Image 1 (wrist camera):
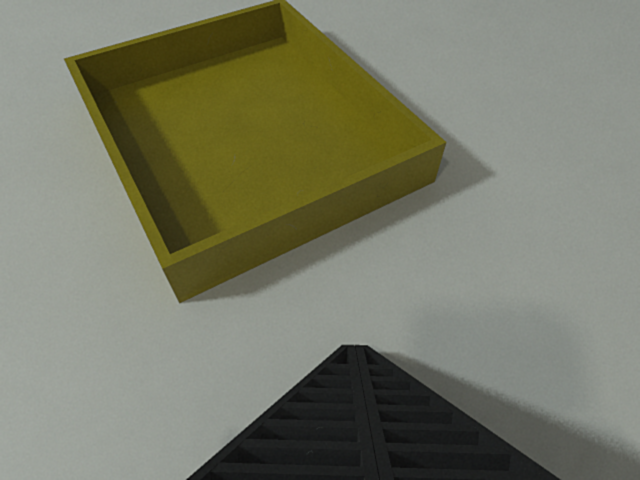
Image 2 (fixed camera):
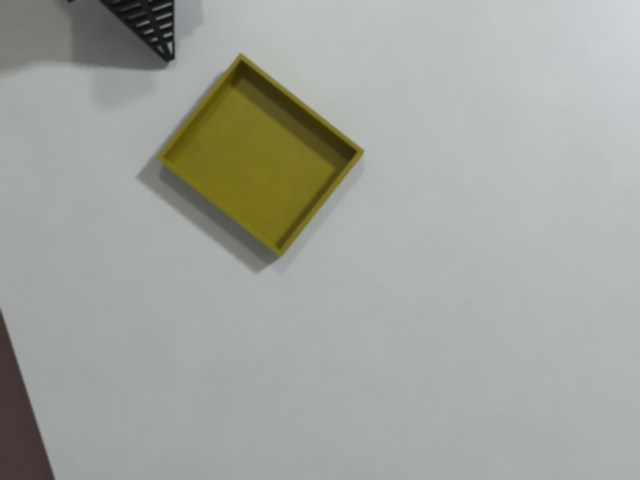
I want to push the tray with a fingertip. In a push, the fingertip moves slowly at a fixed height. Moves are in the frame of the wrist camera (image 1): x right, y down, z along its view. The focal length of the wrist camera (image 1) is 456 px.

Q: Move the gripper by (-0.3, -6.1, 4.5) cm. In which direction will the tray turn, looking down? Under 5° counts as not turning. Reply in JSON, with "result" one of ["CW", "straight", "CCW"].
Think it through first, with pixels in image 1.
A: The push goes from (354, 355) to (337, 179).
In image 1, it goes mostly up.
The center of mass is at (243, 126).
The push's line passes right of the center of mass.
Pushing up, right of the center of mass, turns it counterclockwise.
Answer: {"result": "CCW"}

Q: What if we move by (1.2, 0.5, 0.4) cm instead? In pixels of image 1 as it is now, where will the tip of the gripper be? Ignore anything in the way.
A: (390, 369)

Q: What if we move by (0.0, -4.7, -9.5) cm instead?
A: (425, 129)

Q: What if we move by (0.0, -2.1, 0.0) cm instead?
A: (354, 289)
